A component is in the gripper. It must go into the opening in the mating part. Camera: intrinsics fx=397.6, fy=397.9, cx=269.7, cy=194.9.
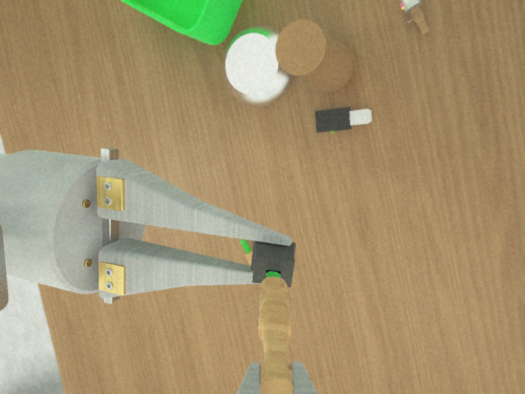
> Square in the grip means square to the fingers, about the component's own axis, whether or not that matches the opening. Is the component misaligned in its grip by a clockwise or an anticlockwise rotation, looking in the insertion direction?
Clockwise
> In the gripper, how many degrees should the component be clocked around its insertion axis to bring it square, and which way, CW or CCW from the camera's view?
9° CCW
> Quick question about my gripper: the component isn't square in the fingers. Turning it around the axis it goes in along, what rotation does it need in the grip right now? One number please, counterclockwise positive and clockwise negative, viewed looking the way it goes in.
9°
